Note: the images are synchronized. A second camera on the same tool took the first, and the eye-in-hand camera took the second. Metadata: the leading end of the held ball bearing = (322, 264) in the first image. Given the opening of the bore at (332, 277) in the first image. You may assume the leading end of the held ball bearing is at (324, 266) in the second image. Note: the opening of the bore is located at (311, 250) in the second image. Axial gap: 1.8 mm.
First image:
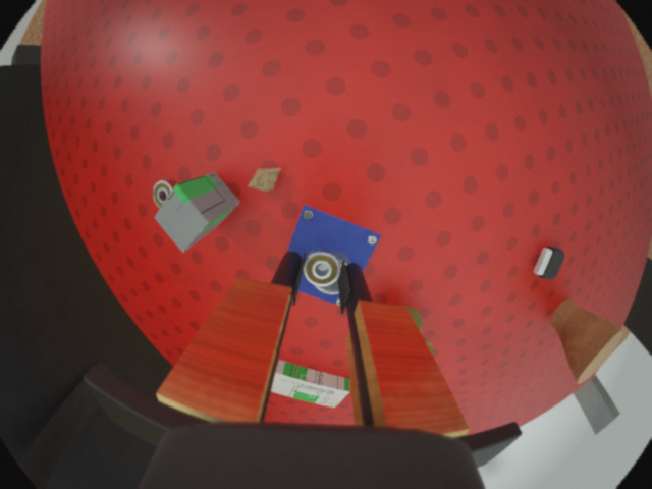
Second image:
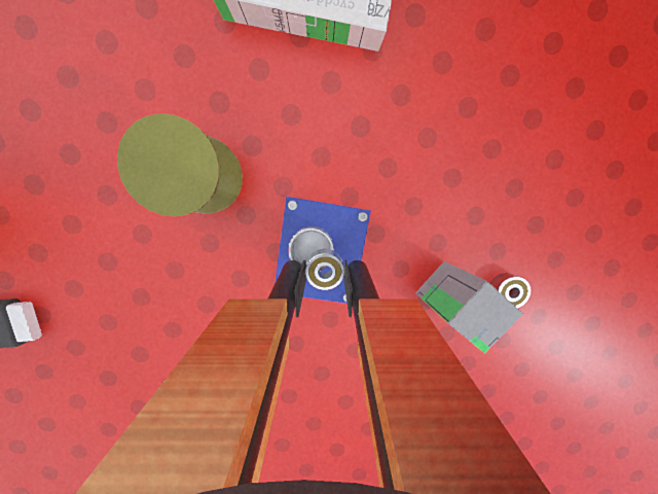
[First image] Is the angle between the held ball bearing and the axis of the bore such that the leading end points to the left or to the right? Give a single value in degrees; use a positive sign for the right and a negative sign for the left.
-1
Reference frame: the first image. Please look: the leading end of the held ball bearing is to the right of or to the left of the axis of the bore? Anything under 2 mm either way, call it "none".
Left
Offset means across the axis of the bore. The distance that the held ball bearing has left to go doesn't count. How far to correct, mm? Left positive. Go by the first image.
-7.8 mm
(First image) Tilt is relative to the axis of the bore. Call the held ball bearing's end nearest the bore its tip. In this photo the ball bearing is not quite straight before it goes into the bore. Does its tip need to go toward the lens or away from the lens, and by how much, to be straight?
Toward the lens, 7°
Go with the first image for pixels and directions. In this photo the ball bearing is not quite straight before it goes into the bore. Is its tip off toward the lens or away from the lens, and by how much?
Away from the lens, 7°
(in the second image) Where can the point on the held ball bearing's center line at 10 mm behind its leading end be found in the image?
(325, 271)
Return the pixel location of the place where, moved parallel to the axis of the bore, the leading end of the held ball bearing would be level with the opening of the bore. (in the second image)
(324, 265)
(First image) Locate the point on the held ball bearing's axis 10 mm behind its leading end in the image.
(321, 269)
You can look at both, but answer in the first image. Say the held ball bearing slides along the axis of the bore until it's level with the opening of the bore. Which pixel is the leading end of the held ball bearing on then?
(322, 263)
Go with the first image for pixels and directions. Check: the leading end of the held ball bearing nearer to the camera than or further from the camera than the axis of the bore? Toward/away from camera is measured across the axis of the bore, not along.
Nearer
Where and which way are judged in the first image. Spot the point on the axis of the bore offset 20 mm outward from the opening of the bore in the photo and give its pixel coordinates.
(330, 293)
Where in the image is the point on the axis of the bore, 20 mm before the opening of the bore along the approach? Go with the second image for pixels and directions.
(310, 257)
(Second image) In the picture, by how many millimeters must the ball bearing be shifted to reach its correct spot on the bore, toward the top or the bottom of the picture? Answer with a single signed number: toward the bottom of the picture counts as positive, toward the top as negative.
-10.3 mm
